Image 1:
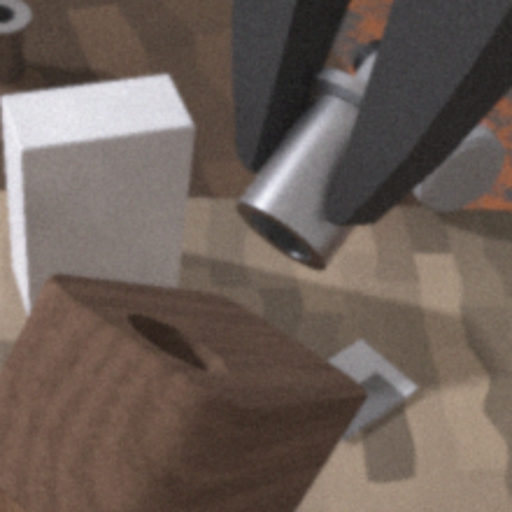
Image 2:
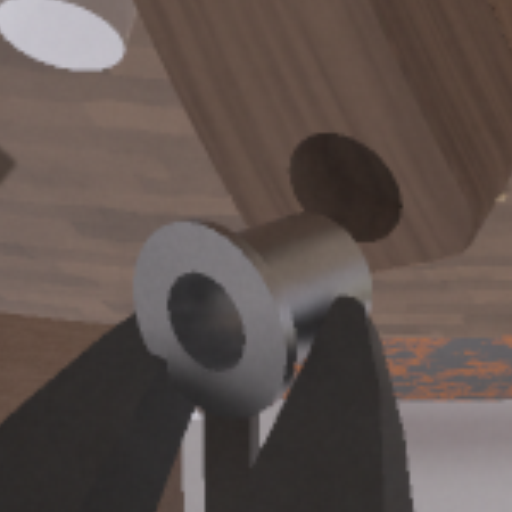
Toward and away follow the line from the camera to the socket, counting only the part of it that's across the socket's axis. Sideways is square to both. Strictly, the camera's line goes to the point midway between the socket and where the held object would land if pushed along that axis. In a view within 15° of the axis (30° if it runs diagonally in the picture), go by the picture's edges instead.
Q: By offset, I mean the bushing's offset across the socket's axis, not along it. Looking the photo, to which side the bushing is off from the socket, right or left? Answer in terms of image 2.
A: Right
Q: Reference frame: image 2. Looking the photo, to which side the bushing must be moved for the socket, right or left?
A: Left
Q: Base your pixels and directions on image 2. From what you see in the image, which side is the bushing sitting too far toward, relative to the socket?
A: The right
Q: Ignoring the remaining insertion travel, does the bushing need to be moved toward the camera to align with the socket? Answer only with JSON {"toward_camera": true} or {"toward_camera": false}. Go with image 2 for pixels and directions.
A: {"toward_camera": false}
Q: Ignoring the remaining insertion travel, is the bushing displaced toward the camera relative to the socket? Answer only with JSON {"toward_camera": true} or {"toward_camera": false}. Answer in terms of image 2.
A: {"toward_camera": true}
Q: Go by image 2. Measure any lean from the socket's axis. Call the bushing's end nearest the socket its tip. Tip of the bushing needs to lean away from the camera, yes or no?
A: No
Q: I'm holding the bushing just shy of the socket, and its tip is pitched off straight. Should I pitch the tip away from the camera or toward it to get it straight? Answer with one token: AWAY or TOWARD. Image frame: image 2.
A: TOWARD
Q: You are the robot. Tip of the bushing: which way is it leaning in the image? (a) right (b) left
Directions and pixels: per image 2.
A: a
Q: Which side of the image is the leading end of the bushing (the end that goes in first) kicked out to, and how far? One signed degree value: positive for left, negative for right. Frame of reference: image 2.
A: -18°
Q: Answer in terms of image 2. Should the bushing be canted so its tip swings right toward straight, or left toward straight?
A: Left
